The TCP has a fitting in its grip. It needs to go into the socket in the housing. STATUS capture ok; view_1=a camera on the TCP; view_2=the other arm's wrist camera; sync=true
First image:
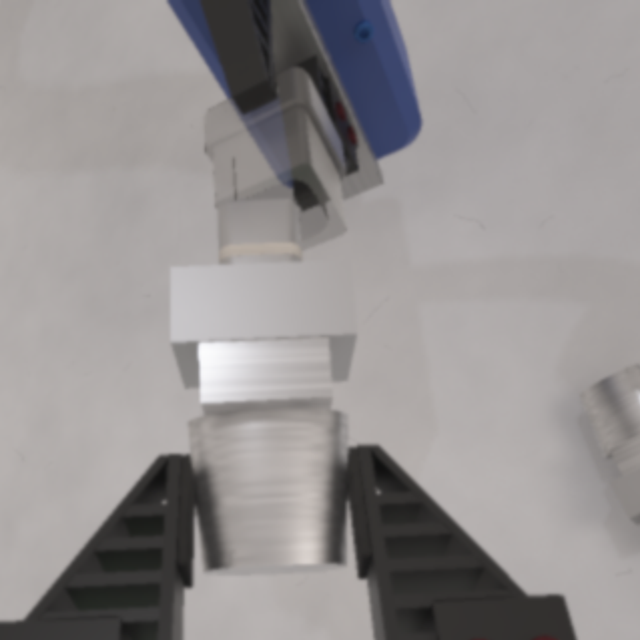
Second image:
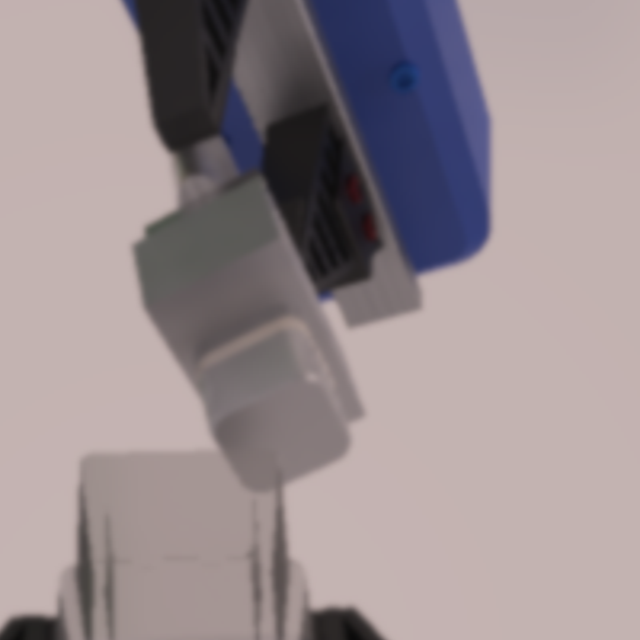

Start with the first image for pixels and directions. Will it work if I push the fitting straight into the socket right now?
No. Tilt the fitting's rear end 8° to the near side, pivoting on its tip. Twist it 25° counterclockwise, as seen from its rear end. Move the fitting 4.6 mm right and 10.8 mm to the far side. Then push it straight in.
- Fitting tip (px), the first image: [258, 224]
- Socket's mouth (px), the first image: [282, 218]
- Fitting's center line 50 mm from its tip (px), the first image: [271, 495]
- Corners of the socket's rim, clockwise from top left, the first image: [229, 207], [302, 175], [333, 229], [265, 256]
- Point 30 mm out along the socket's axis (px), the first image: [294, 344]
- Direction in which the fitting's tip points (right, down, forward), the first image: [-0.05, -0.95, 0.29]
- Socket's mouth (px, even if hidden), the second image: [181, 518]
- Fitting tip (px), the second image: [282, 439]
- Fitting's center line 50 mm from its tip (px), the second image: [217, 207]
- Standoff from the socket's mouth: 11.5 mm
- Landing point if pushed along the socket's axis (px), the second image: [290, 515]
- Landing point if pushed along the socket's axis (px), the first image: [255, 176]

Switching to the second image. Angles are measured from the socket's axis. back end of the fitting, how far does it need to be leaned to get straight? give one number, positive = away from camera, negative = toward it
-4°

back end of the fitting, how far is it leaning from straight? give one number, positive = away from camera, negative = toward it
+4°
